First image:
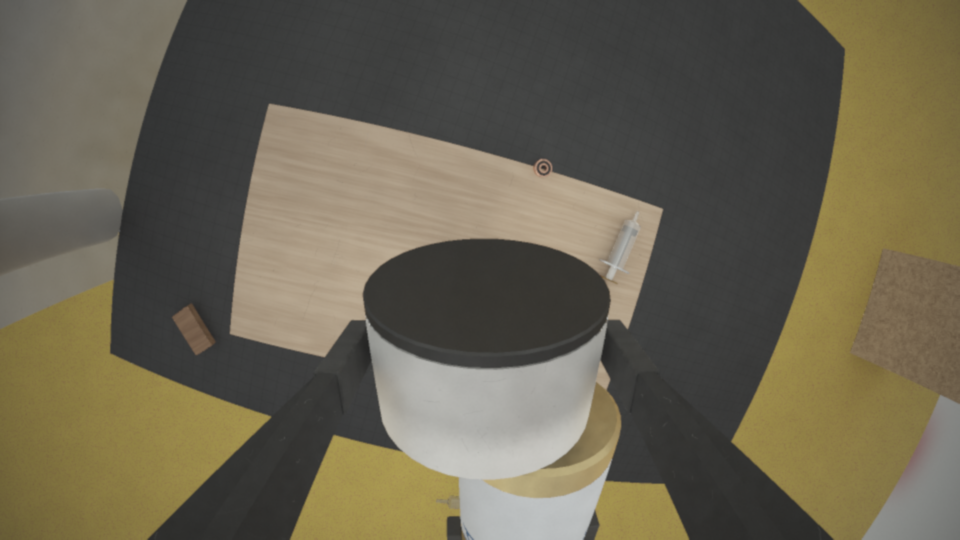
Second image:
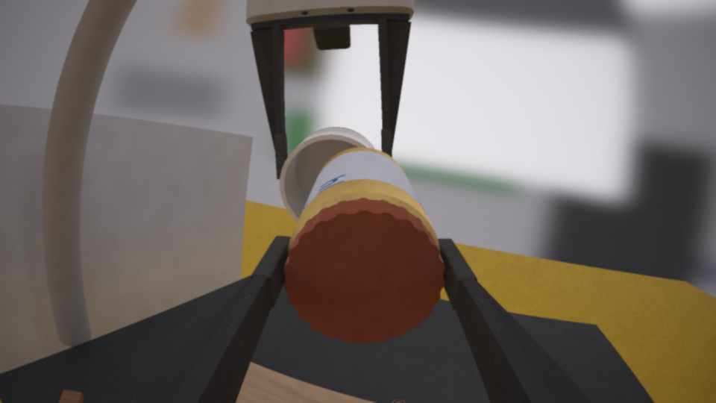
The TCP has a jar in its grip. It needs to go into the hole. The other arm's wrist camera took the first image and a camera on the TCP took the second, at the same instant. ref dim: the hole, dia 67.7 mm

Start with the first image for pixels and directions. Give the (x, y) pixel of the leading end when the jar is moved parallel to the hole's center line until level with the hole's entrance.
(542, 393)
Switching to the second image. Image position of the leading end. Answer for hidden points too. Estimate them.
(361, 192)
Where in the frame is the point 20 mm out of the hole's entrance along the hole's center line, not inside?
(329, 197)
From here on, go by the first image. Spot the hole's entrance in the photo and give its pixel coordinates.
(484, 397)
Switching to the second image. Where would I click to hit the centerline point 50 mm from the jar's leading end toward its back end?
(362, 222)
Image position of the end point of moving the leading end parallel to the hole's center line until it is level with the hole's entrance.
(361, 189)
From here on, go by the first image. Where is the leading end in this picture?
(540, 408)
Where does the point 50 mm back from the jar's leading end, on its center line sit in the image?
(529, 487)
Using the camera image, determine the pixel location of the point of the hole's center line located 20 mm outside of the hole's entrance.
(484, 434)
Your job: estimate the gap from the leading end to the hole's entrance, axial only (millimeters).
7.7 mm
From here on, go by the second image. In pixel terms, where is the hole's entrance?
(331, 187)
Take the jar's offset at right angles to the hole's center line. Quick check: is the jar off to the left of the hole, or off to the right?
It's off to the right.
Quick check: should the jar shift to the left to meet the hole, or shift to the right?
It should shift to the left.
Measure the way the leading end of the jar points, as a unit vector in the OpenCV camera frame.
[0.00, -0.34, 0.94]
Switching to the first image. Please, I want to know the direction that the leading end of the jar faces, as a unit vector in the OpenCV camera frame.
[0.01, -0.91, -0.42]
